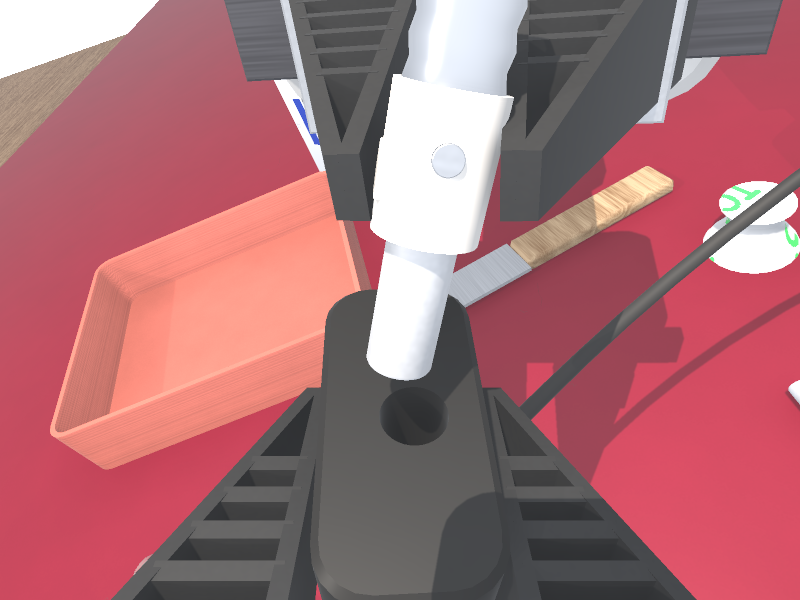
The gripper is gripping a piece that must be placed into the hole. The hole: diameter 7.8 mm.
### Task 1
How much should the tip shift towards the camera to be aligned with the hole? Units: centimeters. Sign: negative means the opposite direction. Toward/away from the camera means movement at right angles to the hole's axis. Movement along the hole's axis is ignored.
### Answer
+0.12
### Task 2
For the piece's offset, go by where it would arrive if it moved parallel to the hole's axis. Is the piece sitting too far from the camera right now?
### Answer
Yes
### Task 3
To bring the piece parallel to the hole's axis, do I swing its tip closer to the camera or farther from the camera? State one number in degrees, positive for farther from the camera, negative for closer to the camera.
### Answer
+20
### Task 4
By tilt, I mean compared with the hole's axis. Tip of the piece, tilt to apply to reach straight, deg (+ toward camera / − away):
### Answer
-20°
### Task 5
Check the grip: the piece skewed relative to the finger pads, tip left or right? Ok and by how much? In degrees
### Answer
left, 13 degrees
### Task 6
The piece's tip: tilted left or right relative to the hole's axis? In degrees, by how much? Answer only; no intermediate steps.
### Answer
left, 9 degrees
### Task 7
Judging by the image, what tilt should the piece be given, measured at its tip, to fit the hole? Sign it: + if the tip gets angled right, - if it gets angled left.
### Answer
9°
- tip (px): (398, 362)
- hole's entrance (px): (414, 415)
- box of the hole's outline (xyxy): [379, 387, 448, 445]
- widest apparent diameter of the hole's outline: 69 px
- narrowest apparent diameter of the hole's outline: 58 px
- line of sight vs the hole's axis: 34 degrees
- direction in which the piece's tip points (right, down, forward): [-0.17, 0.89, 0.42]
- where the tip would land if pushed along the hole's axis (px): (398, 405)
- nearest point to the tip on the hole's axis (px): (415, 372)
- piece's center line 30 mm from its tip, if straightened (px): (398, 69)
